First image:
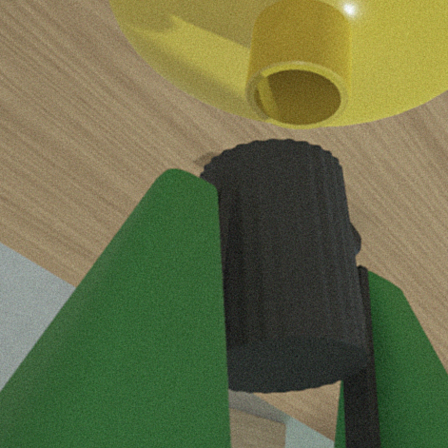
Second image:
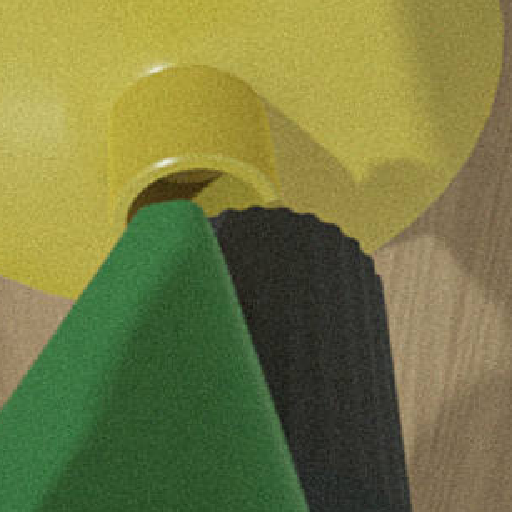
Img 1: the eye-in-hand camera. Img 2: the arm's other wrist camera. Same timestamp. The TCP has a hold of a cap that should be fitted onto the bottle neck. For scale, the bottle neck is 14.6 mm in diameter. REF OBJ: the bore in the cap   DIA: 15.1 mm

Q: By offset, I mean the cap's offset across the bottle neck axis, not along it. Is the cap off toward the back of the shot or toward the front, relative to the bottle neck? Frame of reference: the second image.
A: Toward the front
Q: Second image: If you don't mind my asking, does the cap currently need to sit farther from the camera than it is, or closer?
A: farther
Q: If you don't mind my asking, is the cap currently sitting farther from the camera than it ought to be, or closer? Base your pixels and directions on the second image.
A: closer
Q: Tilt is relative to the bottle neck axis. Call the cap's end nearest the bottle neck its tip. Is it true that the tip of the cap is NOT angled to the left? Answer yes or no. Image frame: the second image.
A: yes
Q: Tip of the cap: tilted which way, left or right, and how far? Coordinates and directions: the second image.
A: 5° to the right
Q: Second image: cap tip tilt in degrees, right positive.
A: 5
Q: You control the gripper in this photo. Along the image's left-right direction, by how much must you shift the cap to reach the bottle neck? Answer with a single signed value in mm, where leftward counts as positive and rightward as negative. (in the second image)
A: +4.4 mm
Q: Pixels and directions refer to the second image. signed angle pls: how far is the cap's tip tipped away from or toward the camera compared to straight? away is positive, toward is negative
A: +7°
